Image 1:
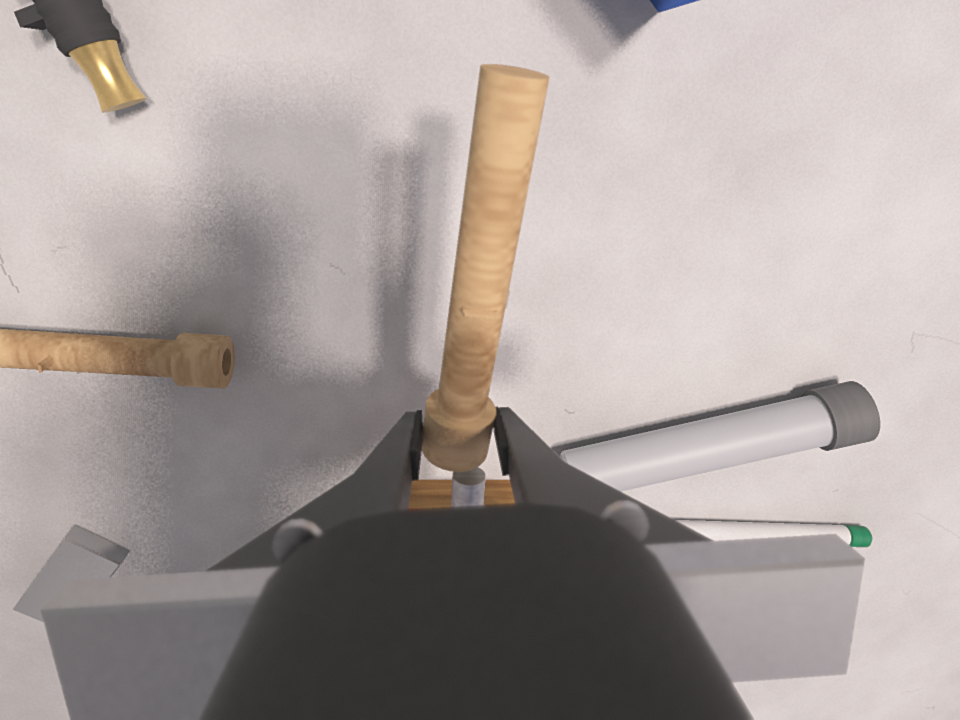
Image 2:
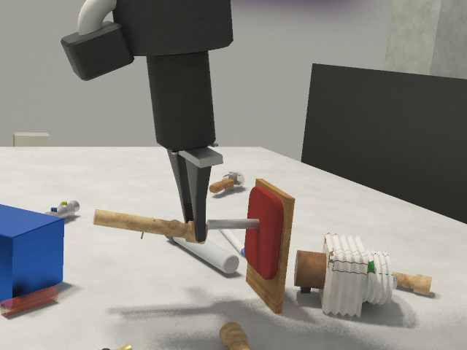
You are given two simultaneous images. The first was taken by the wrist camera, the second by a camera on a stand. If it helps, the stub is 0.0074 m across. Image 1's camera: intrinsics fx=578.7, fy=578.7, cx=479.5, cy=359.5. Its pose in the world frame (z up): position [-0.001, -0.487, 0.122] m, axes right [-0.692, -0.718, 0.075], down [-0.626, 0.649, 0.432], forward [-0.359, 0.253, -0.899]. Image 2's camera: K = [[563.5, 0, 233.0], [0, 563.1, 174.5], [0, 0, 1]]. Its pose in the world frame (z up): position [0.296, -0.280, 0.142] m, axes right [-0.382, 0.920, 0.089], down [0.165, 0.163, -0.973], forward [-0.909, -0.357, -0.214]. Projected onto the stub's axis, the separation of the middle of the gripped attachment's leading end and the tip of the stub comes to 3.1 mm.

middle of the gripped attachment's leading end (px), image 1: [454, 448]
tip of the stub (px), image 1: [469, 475]
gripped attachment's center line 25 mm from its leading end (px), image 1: [469, 358]
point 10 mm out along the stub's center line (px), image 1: [471, 436]
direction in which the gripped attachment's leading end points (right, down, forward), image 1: [-0.14, 0.82, 0.56]
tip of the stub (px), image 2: [207, 224]
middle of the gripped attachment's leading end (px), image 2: [204, 233]
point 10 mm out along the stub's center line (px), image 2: [194, 225]
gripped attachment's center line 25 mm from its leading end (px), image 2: [170, 228]
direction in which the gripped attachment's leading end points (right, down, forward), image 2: [0.93, 0.18, 0.32]
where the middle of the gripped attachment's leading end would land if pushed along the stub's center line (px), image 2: [208, 233]
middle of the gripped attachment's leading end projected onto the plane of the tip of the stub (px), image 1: [454, 459]

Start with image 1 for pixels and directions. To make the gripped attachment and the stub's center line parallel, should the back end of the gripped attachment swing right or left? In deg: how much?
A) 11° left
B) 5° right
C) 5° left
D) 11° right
C

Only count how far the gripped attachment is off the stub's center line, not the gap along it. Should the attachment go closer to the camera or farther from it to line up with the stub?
Closer

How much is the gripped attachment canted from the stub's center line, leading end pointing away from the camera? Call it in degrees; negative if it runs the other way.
9
